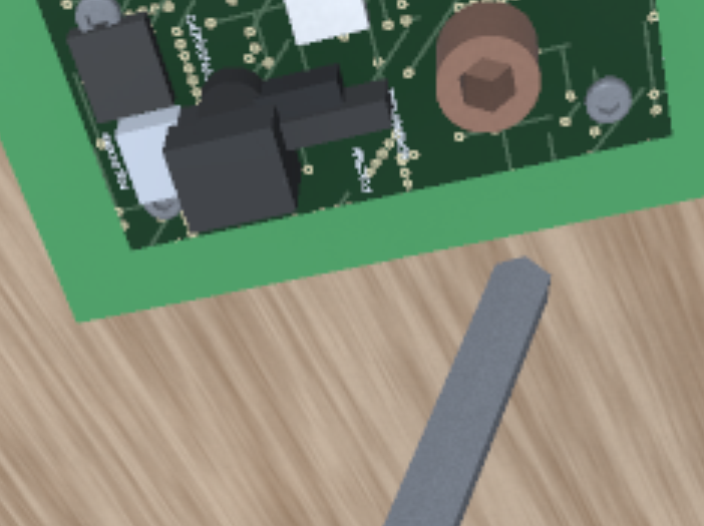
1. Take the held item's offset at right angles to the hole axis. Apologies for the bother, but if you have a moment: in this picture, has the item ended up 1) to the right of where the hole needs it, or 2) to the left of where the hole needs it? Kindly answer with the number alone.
1
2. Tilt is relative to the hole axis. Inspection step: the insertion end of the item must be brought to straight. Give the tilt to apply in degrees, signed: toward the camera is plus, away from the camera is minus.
-2.0°
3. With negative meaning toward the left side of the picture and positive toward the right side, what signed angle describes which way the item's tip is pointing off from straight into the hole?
+15.1°
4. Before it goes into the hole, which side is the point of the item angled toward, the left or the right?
It's angled toward the right.
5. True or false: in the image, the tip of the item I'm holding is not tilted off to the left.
True
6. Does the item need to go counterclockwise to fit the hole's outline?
Yes
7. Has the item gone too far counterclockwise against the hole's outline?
No
